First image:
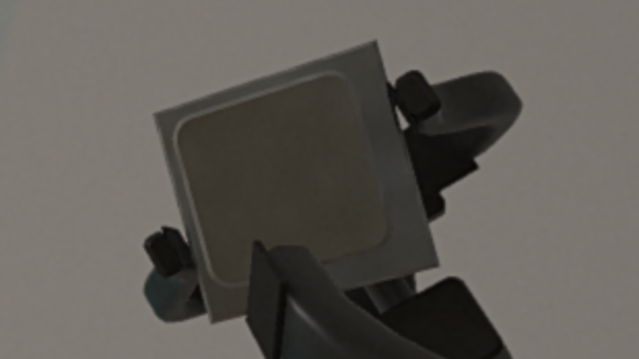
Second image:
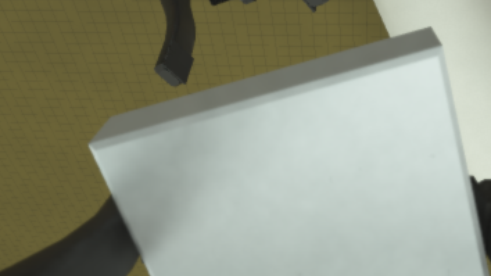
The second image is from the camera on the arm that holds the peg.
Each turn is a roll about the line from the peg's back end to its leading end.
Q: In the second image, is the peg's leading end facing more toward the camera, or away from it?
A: Away

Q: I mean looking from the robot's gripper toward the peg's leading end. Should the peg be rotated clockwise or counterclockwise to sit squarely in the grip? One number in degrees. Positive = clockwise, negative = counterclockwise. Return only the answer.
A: 16.2

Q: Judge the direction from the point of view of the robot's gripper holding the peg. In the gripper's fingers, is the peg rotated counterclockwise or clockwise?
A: Counterclockwise

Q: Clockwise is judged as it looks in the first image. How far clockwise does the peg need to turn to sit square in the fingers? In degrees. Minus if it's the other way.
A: -16.2
